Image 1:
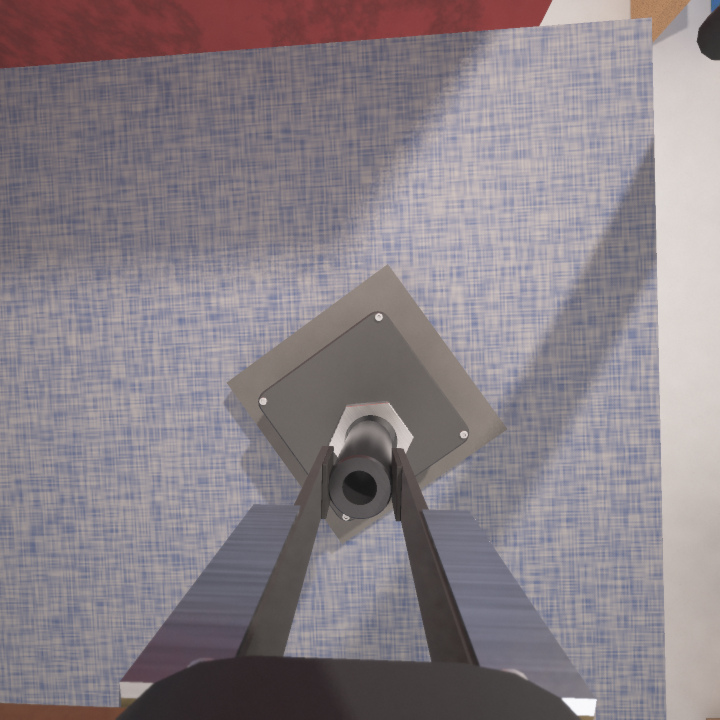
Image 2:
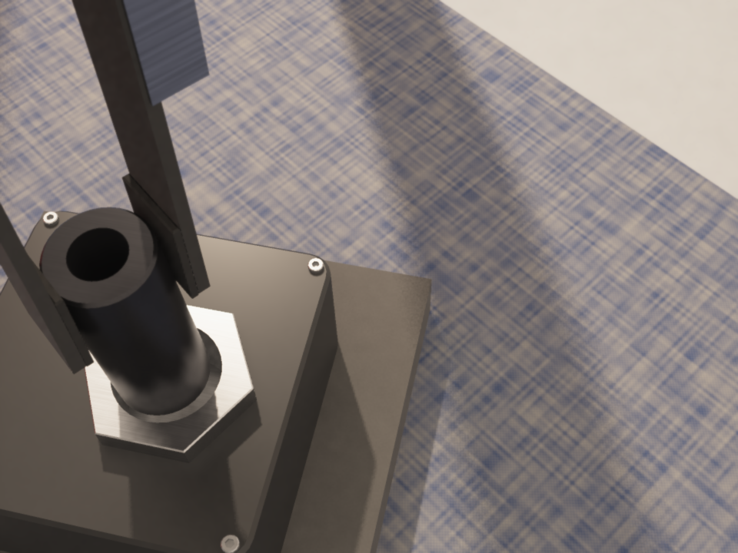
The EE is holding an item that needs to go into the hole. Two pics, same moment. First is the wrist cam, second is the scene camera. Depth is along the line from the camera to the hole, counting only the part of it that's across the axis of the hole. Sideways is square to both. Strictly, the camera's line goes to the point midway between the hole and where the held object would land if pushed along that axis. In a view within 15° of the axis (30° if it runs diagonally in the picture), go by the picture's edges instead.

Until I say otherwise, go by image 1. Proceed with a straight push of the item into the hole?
Not yet. Swing the item's rear end 2.5° right, pivoting on its tip. Then push it straight in.
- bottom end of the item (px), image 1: (369, 442)
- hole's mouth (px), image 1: (370, 441)
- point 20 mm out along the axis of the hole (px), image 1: (370, 450)
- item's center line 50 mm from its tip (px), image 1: (362, 473)
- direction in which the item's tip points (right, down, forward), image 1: [0.09, -0.04, 1.00]
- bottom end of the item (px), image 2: (163, 371)
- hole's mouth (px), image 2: (166, 370)
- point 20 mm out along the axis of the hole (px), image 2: (151, 338)
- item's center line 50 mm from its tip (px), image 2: (116, 287)
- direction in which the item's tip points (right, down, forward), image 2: [0.05, 0.50, 0.86]
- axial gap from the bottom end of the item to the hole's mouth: 1.8 mm
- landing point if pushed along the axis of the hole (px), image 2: (164, 373)
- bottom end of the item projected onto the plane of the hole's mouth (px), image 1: (369, 442)

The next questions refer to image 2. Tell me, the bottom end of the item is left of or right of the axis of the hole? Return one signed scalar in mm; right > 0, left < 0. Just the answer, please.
-0.9

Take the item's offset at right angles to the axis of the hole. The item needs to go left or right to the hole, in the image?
Right

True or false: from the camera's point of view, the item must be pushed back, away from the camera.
True
